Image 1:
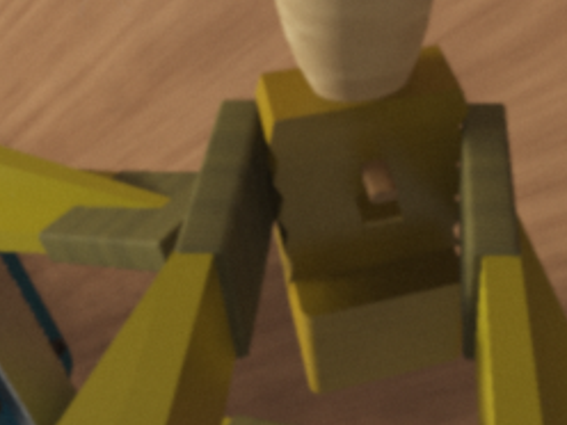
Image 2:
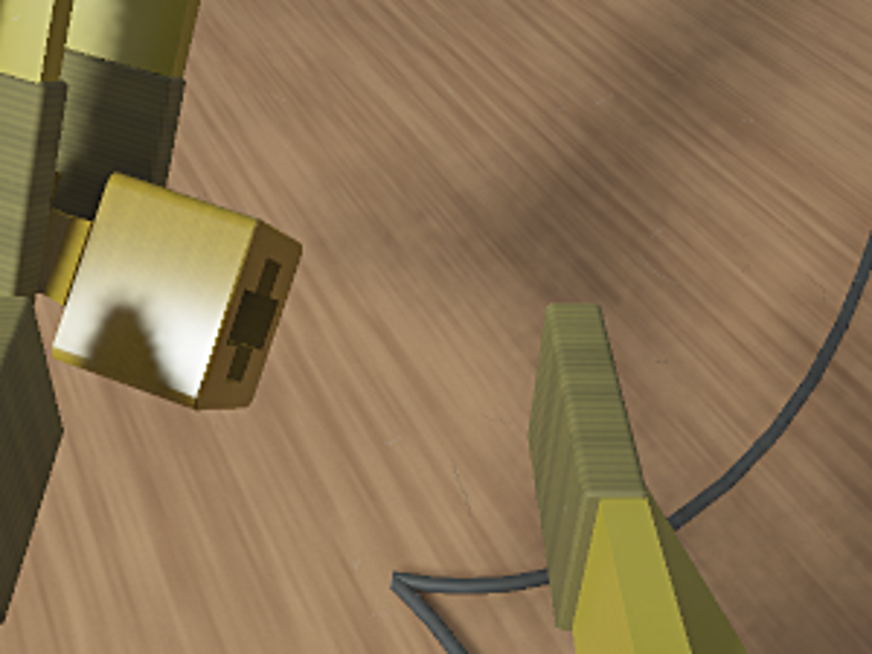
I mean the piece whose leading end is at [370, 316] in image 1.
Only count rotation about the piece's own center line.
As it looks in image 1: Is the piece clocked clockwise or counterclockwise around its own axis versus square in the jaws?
counterclockwise
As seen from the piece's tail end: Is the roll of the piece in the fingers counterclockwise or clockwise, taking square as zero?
counterclockwise
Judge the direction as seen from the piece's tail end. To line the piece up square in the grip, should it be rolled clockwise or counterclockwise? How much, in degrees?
clockwise, 17°
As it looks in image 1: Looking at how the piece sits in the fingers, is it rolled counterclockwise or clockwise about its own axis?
counterclockwise
